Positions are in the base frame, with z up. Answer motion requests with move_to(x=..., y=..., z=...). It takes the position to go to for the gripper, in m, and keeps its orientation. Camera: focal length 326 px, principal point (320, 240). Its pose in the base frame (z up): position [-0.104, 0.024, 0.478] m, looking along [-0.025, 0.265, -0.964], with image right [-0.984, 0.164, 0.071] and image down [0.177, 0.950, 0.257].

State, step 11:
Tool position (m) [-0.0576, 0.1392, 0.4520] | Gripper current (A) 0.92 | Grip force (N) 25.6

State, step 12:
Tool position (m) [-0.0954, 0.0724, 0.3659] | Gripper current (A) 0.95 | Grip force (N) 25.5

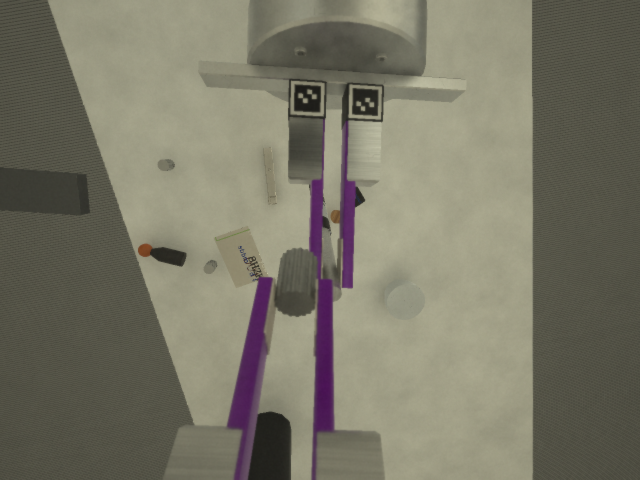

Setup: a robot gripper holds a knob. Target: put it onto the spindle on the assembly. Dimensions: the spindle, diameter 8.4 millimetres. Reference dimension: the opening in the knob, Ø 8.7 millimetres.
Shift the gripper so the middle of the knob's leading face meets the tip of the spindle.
move_to(x=-0.1068, y=0.0924, z=0.3599)
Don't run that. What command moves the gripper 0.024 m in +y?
move_to(x=-0.0954, y=0.0964, z=0.3659)
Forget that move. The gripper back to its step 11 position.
move_to(x=-0.0576, y=0.1392, z=0.4520)
